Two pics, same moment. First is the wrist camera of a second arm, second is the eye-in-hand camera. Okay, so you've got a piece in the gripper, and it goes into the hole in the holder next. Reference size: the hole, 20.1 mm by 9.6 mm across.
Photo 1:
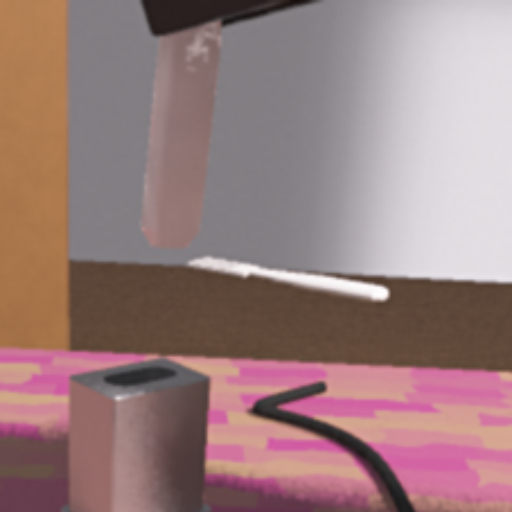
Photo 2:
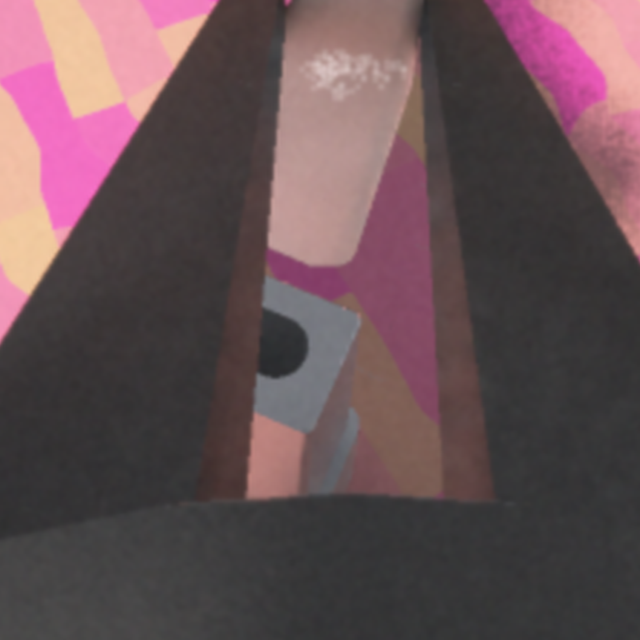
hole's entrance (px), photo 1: (140, 376)
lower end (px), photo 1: (168, 246)
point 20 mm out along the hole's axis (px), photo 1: (143, 294)
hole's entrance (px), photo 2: (243, 332)
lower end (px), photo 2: (292, 244)
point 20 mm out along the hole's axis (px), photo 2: (244, 263)
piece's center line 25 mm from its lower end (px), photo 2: (320, 140)
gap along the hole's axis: 30.5 mm
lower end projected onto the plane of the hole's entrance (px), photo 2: (285, 352)
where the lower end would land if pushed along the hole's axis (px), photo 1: (163, 372)

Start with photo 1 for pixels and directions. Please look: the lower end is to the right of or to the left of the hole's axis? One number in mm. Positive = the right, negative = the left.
+5.6

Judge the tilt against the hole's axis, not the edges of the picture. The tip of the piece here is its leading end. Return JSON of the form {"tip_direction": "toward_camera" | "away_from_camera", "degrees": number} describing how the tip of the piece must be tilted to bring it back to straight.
{"tip_direction": "away_from_camera", "degrees": 5}

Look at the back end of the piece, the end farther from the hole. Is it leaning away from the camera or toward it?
Away

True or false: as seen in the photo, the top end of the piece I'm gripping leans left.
False

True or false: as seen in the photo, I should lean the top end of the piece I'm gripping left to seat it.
True

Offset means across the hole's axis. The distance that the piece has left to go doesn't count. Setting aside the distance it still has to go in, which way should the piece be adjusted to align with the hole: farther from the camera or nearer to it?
Nearer

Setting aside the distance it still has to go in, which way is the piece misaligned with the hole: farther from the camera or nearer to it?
Farther

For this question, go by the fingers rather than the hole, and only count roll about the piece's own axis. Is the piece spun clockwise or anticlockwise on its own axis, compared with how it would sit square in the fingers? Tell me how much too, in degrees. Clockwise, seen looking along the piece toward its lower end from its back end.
20 degrees clockwise

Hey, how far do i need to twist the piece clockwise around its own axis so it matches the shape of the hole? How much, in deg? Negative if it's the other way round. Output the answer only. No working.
+2

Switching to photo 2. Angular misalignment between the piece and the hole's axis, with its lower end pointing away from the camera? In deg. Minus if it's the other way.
+1
